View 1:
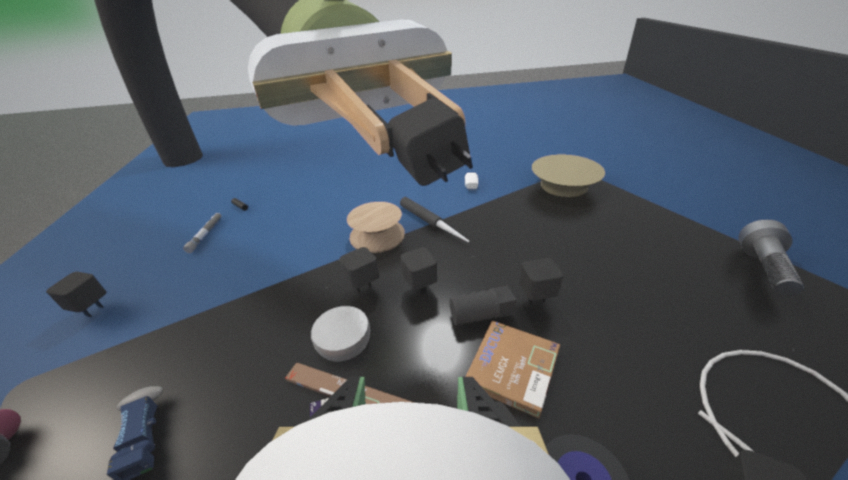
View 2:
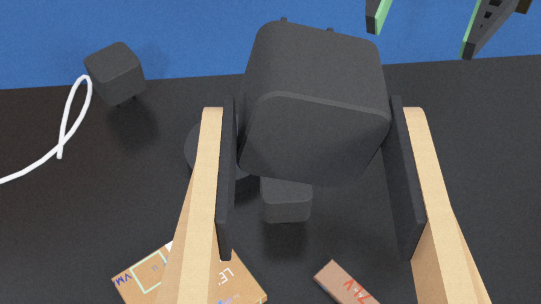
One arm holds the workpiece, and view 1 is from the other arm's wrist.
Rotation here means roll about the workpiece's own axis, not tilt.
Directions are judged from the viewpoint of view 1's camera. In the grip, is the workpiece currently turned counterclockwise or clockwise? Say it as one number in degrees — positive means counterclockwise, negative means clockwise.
+15
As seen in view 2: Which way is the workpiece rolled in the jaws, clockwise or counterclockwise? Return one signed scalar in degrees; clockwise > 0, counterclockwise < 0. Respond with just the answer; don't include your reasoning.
+15
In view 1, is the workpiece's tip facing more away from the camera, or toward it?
Toward
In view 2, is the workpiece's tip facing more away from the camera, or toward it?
Away
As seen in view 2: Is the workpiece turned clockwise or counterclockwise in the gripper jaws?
Clockwise
